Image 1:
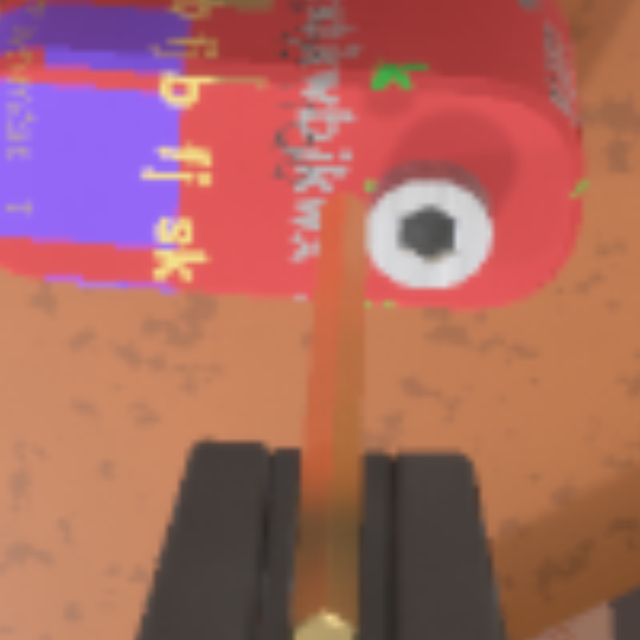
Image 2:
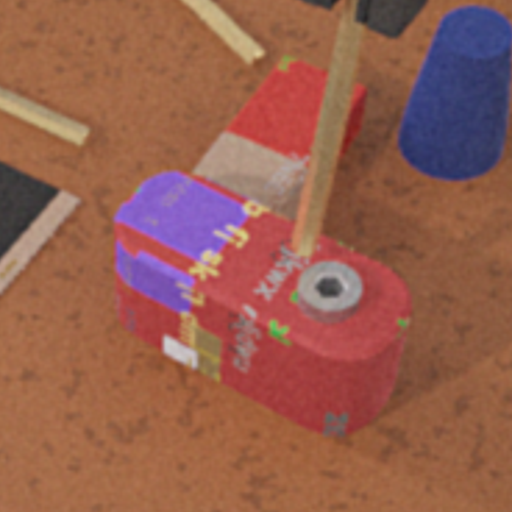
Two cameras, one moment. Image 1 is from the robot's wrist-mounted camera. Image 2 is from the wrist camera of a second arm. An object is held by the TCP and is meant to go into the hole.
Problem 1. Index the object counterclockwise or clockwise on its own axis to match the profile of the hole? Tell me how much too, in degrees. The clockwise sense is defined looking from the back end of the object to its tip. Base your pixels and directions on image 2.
Can't tell exactly from this view: somewhere between 18 deg clockwise and 15 deg counterclockwise. I'd look again from closer, or from another side.
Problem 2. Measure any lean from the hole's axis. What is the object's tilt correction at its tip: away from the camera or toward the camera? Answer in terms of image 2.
The tip needs 9° away from the camera.
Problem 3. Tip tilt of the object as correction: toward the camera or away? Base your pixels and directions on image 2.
As correction, the tip should be tilted 9° away from the camera.
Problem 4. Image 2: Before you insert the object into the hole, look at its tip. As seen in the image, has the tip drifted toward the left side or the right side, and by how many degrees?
The left side, 4 degrees
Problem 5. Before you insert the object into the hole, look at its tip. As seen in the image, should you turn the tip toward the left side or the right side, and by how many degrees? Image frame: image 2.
The right side, 4 degrees
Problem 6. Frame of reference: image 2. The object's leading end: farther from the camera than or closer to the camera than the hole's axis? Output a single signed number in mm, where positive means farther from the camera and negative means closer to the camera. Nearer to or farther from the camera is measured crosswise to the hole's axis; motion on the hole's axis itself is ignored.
5.9
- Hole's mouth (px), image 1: (428, 235)
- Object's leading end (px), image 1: (344, 213)
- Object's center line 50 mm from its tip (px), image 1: (331, 467)
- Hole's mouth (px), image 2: (330, 285)
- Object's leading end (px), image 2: (303, 250)
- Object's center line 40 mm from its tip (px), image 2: (343, 73)
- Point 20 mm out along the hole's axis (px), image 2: (341, 214)
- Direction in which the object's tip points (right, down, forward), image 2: [-0.03, 0.65, 0.76]
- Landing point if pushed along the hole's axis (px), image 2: (302, 257)
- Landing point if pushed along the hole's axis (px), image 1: (345, 202)
